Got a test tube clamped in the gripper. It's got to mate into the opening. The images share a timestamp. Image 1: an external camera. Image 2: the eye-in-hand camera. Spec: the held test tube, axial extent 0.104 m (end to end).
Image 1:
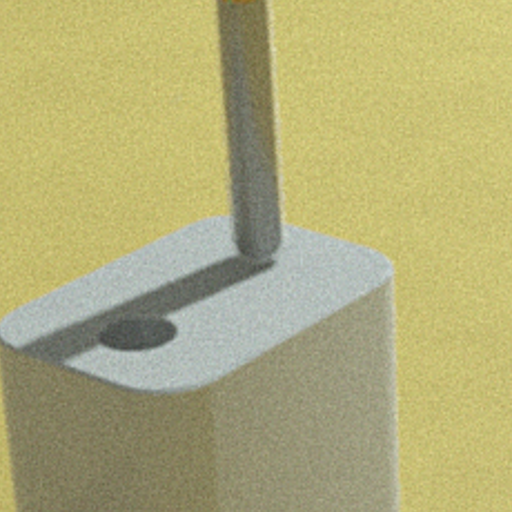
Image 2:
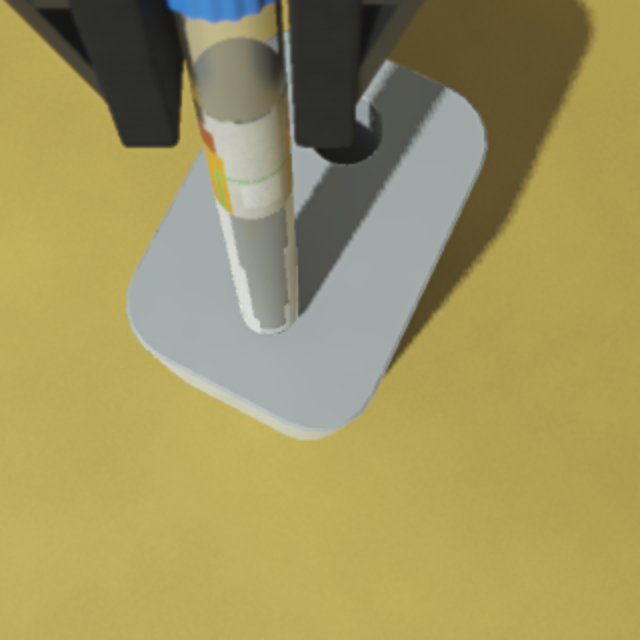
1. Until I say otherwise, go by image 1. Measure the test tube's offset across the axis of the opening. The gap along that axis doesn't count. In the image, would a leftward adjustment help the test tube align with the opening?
Yes

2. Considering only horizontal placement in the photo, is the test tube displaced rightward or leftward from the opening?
It's displaced rightward.

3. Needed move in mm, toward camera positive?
26.6 mm

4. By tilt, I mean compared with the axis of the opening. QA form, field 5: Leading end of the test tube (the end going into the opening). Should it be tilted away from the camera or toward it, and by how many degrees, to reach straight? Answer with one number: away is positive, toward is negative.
-9°
